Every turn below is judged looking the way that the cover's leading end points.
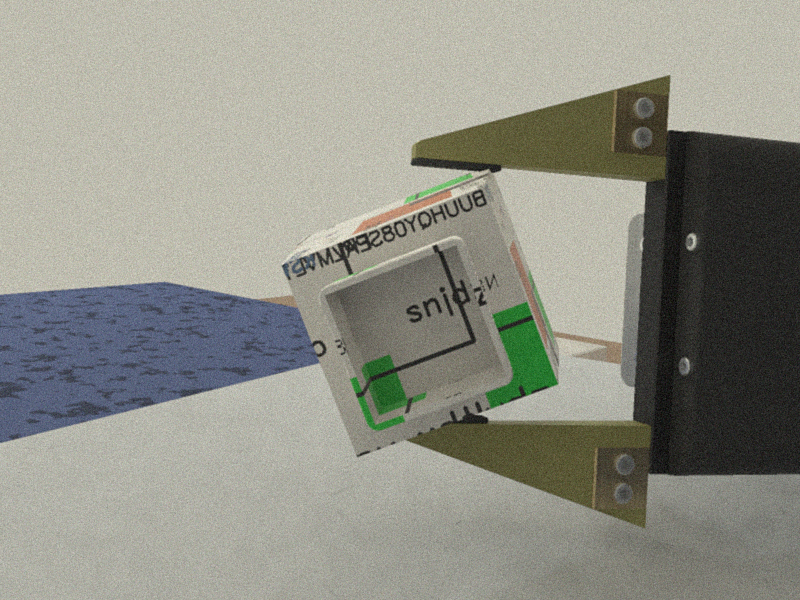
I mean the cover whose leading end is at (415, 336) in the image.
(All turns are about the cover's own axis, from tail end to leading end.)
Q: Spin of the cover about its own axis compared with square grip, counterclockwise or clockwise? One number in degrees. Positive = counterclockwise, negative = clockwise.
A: -24

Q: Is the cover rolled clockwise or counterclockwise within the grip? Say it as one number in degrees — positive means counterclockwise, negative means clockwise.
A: -24
